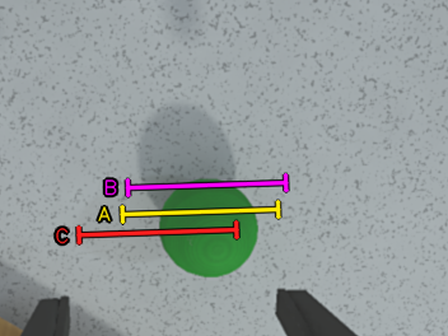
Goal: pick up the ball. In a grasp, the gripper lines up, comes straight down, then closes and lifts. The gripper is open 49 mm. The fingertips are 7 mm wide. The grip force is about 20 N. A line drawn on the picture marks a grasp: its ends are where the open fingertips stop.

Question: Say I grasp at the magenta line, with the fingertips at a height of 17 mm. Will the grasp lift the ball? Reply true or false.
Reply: false
